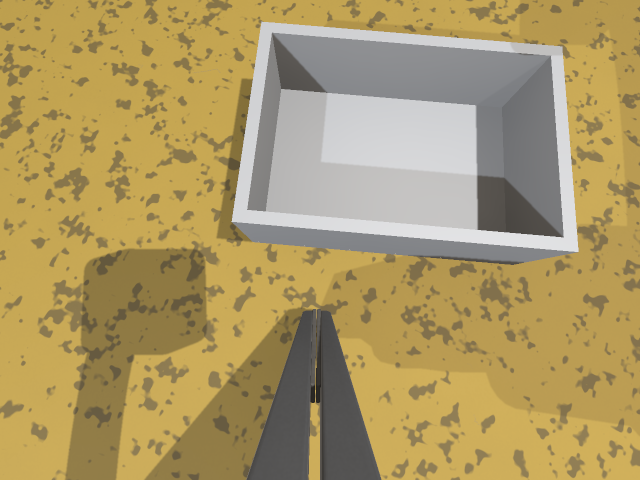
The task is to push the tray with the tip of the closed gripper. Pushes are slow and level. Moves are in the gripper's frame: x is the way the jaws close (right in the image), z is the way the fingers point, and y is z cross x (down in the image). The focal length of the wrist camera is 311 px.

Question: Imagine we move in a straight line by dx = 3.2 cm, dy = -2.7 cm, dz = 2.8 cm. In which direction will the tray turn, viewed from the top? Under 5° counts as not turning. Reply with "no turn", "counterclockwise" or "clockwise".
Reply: counterclockwise
